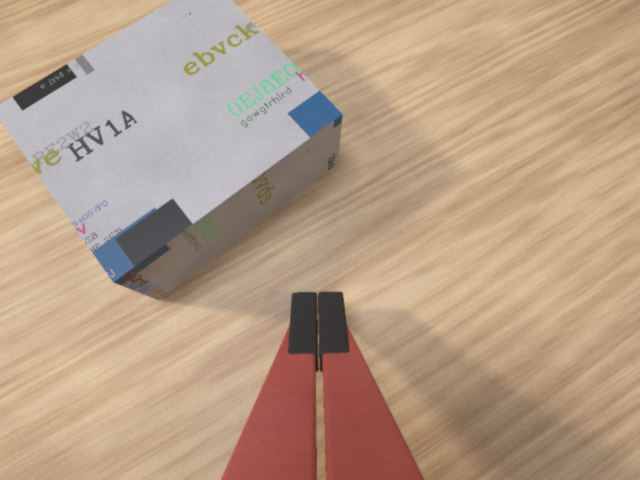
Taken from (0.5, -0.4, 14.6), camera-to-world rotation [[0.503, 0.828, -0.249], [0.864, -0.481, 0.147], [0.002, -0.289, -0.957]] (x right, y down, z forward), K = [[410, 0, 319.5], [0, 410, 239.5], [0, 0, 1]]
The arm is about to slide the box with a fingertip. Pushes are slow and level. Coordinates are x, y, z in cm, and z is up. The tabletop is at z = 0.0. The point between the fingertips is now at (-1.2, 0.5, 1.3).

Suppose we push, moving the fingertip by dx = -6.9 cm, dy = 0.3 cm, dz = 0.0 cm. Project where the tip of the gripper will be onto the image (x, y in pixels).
(230, 134)

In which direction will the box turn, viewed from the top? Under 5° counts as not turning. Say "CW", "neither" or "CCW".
CCW
